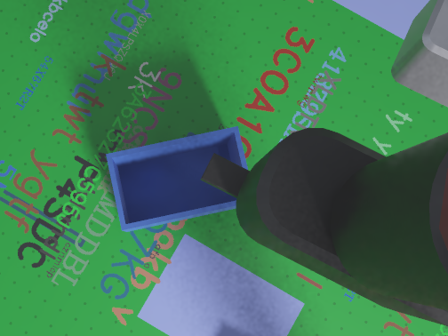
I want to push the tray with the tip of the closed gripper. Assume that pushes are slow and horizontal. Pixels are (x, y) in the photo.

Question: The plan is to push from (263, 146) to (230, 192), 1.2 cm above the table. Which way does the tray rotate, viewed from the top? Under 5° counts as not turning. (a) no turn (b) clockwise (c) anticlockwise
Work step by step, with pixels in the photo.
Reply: In the photo, it goes mostly down.
The center of mass is at (179, 182).
The push's line passes right of the center of mass.
Pushing down, right of the center of mass, turns it clockwise.
Answer: b
